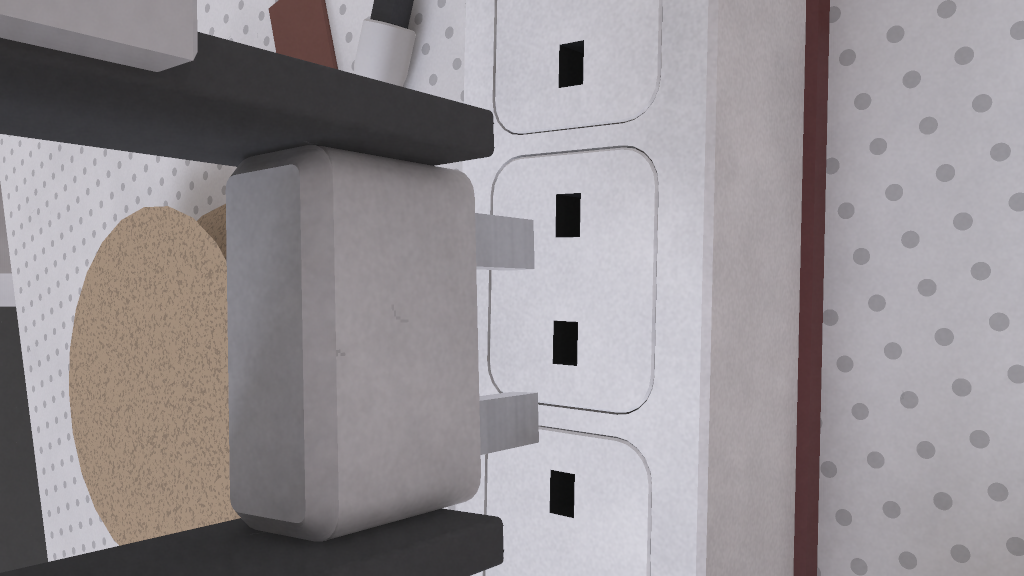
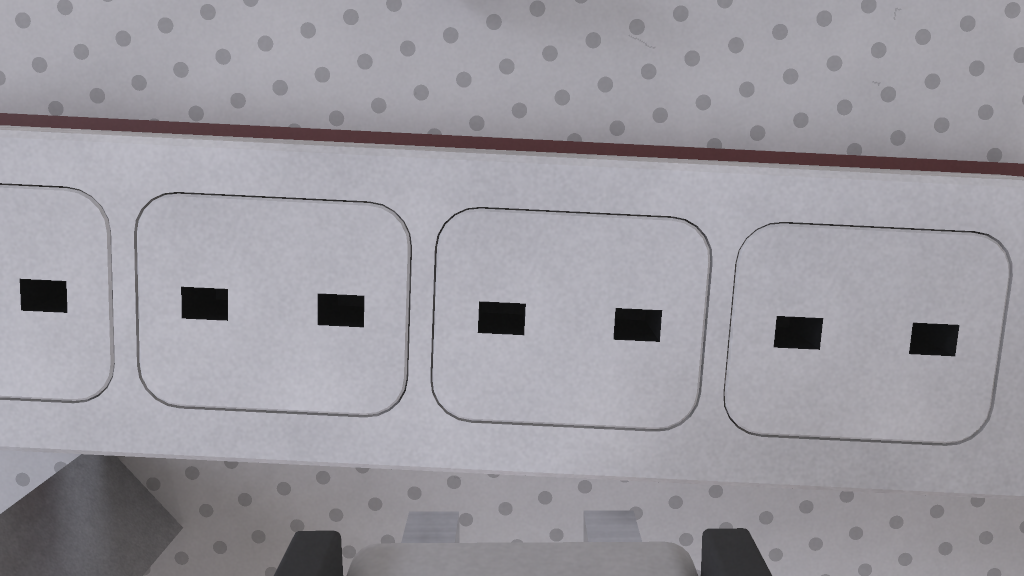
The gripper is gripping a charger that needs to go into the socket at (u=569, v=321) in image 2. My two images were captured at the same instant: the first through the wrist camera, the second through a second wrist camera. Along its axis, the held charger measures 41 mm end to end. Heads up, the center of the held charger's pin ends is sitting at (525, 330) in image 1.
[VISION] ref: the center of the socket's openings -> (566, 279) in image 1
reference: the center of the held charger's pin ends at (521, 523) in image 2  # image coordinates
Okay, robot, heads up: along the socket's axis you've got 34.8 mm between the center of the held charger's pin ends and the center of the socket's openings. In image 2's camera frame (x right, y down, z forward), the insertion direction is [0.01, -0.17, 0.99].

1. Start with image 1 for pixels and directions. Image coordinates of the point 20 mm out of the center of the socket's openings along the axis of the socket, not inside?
(490, 277)
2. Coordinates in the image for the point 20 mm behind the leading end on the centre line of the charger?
(419, 335)
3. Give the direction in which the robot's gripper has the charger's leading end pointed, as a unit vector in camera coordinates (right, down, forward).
[0.60, 0.01, 0.80]
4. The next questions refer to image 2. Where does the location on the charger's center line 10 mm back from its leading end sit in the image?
(521, 564)
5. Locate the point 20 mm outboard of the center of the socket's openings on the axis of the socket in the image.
(577, 351)
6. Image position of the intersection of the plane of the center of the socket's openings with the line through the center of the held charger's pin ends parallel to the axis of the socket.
(520, 433)
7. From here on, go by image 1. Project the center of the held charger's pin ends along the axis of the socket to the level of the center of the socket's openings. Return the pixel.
(663, 324)
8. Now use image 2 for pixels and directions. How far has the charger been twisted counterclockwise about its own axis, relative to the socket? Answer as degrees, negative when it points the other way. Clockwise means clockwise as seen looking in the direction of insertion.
3
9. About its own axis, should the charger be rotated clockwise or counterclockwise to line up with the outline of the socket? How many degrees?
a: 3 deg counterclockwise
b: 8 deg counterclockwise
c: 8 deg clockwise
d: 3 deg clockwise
d
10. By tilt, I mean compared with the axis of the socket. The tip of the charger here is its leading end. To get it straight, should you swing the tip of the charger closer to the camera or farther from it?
farther
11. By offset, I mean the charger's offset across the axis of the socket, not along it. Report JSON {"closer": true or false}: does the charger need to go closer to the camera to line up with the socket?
{"closer": true}
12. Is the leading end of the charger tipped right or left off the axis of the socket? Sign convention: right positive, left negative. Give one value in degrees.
0
